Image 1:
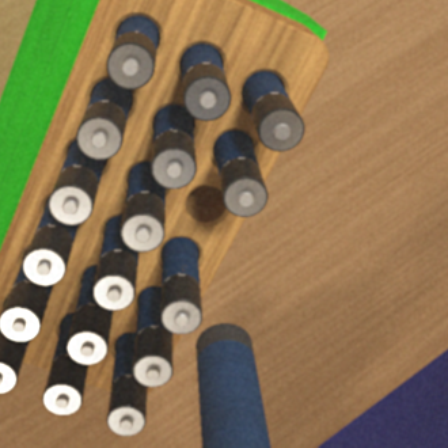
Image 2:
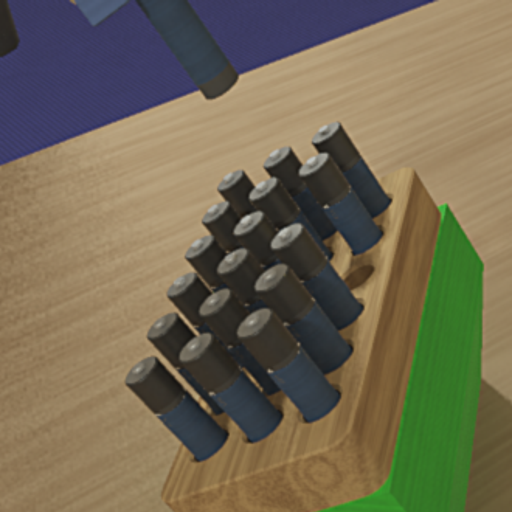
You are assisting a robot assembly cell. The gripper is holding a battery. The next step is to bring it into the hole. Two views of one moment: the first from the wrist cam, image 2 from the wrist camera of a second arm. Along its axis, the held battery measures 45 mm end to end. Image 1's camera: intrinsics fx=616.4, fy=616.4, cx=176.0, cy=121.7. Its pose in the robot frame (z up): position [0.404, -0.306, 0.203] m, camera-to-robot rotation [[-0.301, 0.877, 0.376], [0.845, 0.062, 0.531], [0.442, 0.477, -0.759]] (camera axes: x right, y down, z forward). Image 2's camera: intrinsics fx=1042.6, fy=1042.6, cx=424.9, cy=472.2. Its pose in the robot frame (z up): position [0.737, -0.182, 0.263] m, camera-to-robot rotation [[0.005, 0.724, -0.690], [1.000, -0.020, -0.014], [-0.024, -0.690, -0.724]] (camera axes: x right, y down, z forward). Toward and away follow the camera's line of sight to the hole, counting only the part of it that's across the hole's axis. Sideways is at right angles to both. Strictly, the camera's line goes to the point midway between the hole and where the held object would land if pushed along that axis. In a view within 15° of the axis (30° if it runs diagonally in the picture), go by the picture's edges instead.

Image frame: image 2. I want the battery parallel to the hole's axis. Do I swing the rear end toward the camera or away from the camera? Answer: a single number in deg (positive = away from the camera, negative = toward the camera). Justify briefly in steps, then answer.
If it were straight, the battery would be seen about 76° from end-on
It's seen about 74° from end-on
Its rear end leans 76 - 74 = 2° toward the camera, so its tip points away from the camera
Final answer: 2
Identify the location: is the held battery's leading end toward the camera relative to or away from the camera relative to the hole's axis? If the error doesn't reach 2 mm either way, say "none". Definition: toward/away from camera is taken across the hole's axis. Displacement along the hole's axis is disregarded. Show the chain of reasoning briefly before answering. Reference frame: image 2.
Image 2: tip at (223, 88), hole at (355, 276)
Image 1: tip at (223, 344), hole at (206, 205)
Let g be the gap along the axis, d the offset away from image 2's camera, and s the offset to the right in image 2
s ≈ 0.2 mm
In image 2 it looks 57.9 mm out along the axis: 0.9 g + 0.43 d = 57.9
In image 1 it looks 25.7 mm out along the axis: 0.46 g - 0.89 d + 0.03 s = 25.7
Solving: g = 62.7 mm, d = 3.5 mm
Final answer: Away
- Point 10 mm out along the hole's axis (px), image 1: (208, 222)
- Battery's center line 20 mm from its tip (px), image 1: (234, 435)
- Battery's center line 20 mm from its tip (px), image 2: (174, 18)
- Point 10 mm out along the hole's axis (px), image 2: (336, 249)
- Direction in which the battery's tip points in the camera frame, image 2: [0.48, 0.62, 0.62]
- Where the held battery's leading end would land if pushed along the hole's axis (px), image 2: (353, 271)
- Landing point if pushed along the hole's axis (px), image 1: (206, 194)
